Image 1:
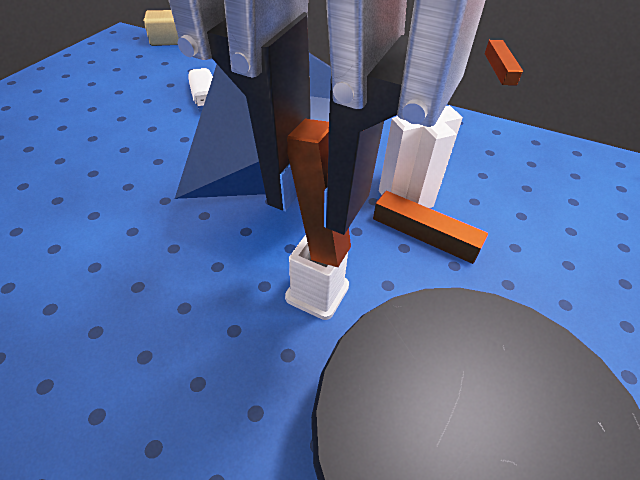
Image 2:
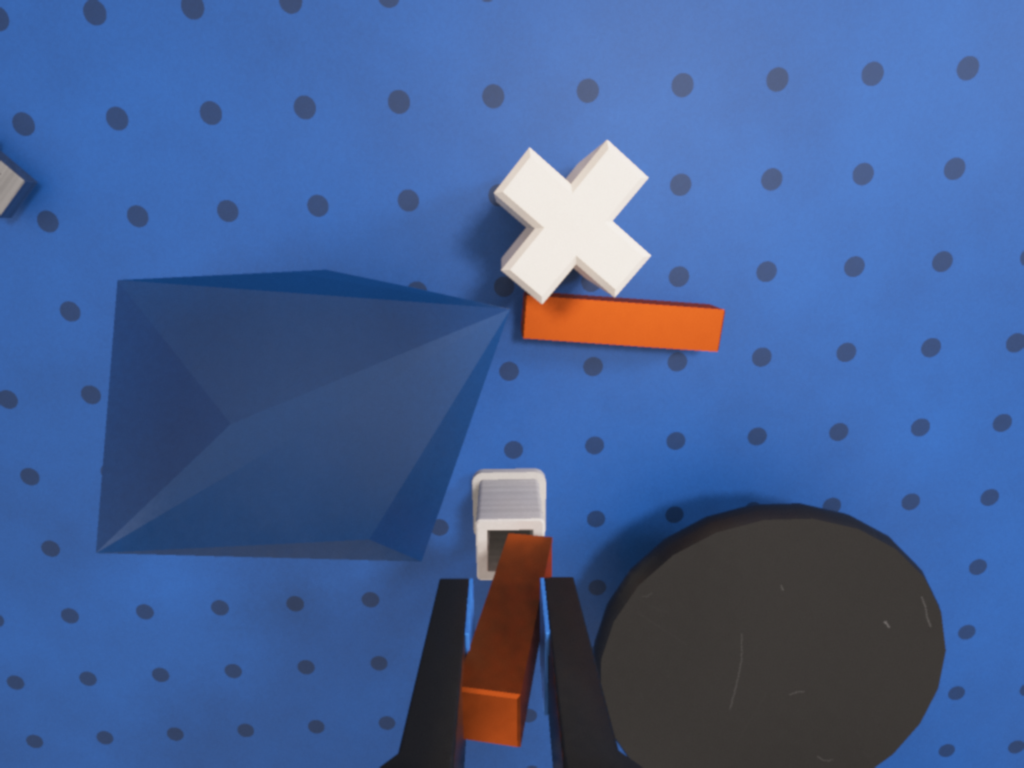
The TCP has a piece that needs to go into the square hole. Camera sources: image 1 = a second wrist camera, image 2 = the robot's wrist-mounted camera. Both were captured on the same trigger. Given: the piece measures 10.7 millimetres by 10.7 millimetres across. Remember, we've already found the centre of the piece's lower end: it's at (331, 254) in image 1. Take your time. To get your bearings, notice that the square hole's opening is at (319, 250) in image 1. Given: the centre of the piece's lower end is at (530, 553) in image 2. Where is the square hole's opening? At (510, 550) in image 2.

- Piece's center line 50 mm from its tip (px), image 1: (309, 128)
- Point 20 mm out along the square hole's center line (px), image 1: (321, 211)
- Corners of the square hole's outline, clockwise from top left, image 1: (312, 235), (340, 246), (326, 267), (298, 255)
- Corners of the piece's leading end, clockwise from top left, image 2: (510, 534), (550, 537), (550, 572), (511, 569)
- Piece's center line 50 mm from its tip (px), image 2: (488, 719)
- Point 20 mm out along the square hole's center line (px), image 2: (511, 600)
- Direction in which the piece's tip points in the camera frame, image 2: [0.18, -0.27, 0.95]
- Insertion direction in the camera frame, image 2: [-0.01, -0.26, 0.97]
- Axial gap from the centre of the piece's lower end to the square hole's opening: 1.1 mm
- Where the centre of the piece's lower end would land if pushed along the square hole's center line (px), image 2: (530, 551)
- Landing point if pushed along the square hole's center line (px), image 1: (331, 256)

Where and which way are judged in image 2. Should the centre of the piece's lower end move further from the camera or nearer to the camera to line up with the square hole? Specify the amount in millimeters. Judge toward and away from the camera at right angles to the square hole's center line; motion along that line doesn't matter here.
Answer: Nearer, 0.4 mm

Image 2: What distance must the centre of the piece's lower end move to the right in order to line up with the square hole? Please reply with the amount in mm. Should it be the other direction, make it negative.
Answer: -4.9

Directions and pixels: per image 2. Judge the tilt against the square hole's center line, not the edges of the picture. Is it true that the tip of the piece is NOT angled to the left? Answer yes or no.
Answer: yes

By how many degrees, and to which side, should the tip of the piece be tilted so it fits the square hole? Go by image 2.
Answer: 10.6° to the left
